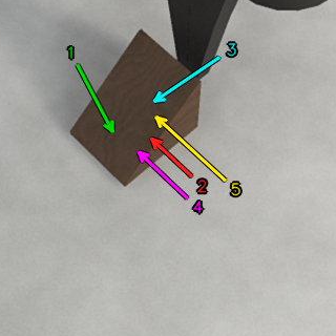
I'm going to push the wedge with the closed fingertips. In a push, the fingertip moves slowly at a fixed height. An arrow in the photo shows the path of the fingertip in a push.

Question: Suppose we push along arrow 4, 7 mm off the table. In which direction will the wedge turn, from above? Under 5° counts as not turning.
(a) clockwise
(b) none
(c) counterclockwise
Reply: a
